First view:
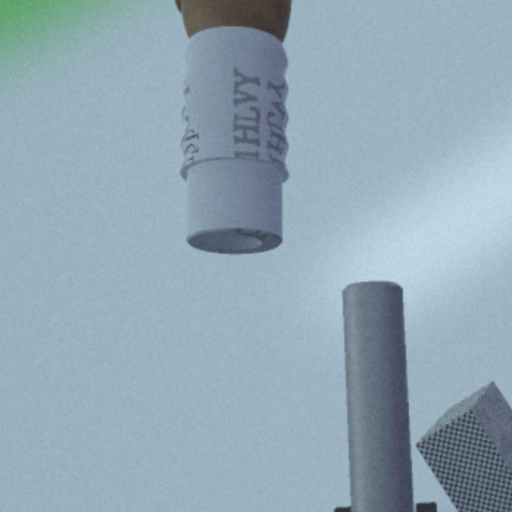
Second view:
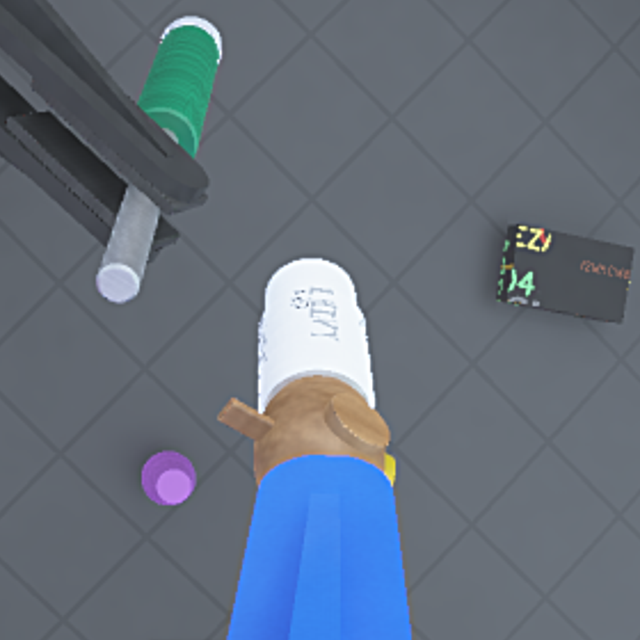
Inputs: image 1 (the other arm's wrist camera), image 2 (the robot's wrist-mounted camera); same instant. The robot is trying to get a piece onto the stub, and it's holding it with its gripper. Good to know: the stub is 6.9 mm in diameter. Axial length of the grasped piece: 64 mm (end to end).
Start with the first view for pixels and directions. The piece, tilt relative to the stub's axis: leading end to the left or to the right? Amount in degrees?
left, 1.4°

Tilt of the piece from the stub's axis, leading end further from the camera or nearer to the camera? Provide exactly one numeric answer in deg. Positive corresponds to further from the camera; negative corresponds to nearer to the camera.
-3.4

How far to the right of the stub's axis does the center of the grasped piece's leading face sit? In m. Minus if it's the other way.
-0.0168

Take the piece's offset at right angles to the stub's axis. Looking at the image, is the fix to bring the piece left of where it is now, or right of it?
The fix is to bring it right.

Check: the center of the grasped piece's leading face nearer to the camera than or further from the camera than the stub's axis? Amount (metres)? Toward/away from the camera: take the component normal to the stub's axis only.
further, 0.0253 m

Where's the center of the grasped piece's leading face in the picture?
[234, 242]

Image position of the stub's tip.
[372, 285]

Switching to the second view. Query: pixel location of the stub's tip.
[117, 284]

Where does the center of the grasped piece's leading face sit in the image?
[310, 296]

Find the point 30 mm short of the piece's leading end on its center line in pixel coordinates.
[317, 418]

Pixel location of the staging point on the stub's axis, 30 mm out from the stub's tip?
[86, 386]

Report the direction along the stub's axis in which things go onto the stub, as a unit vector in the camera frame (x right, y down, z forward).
[0.05, -0.42, 0.91]

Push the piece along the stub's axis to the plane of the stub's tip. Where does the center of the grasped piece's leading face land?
[311, 264]

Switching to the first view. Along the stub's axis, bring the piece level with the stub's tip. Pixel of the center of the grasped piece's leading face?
[236, 319]
